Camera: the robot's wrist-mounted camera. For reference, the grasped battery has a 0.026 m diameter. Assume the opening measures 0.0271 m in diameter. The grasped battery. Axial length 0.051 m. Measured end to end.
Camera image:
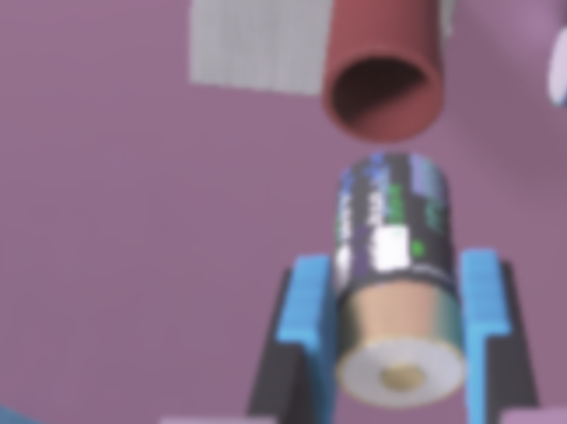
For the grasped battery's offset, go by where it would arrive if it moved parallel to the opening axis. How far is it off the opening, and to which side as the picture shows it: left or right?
3.0 mm to the right
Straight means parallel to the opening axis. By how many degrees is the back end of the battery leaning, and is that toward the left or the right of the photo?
2°, toward the right.
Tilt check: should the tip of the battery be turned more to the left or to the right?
right
